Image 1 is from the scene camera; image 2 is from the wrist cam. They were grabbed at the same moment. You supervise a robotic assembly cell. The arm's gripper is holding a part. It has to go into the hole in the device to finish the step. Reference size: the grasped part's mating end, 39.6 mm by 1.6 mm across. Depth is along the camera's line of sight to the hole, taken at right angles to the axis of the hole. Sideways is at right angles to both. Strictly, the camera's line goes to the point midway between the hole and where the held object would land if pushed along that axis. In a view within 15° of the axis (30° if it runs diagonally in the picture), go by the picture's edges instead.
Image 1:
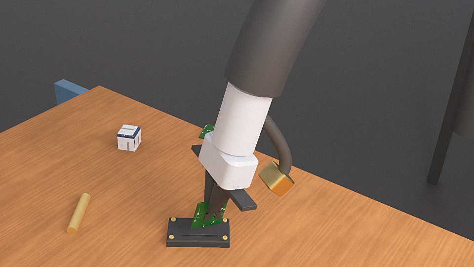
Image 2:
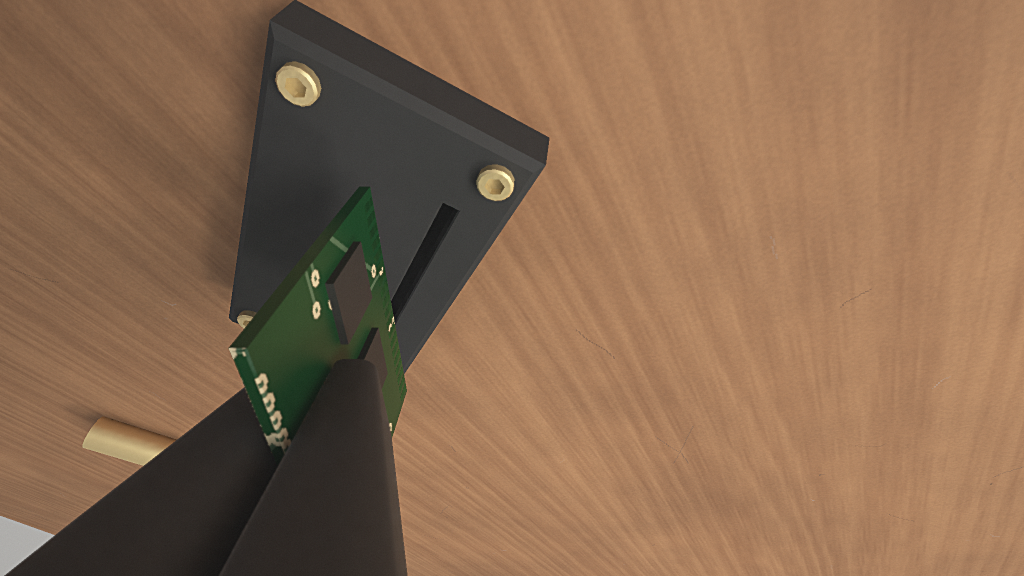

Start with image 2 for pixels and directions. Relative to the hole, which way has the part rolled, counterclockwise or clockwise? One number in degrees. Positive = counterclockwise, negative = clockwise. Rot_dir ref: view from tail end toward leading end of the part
30
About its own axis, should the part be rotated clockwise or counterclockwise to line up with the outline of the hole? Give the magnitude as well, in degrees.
Clockwise, 30 degrees
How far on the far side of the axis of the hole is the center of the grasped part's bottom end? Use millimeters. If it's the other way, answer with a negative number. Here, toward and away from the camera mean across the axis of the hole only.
-6.7
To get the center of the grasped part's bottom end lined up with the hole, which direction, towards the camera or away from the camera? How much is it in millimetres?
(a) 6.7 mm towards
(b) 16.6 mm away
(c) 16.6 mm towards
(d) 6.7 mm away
d
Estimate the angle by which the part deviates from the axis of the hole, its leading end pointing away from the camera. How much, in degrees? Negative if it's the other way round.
14
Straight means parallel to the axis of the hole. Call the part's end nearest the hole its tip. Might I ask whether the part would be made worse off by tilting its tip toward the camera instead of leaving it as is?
No
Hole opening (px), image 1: [199, 235]
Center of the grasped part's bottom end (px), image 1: [205, 225]
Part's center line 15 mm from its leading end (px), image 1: [208, 215]
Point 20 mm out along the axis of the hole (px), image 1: [199, 222]
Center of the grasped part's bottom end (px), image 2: [386, 301]
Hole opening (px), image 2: [410, 280]
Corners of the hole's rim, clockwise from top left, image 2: [442, 203], [457, 211], [386, 337], [374, 333]
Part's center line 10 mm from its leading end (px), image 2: [368, 339]
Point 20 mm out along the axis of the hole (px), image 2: [378, 368]
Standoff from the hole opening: 11.7 mm
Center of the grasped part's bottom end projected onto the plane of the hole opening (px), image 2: [405, 253]
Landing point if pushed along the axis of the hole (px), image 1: [205, 233]
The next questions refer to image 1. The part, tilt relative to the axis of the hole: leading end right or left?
Left
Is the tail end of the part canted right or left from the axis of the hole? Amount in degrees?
Right, 14 degrees
